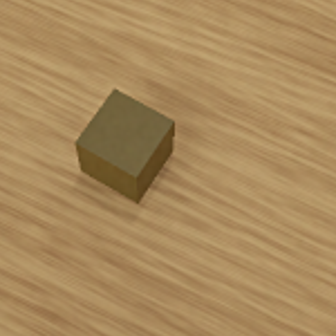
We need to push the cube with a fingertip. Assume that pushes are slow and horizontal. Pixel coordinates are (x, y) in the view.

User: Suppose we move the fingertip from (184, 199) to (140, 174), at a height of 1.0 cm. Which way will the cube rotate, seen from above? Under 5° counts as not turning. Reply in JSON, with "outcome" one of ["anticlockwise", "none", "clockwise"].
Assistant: {"outcome": "clockwise"}
